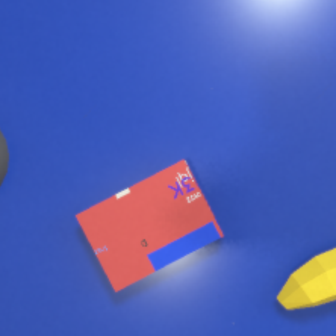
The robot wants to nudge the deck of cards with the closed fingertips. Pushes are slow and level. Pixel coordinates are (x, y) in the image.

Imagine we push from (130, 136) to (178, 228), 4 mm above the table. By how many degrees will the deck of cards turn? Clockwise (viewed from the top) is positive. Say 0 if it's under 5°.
42
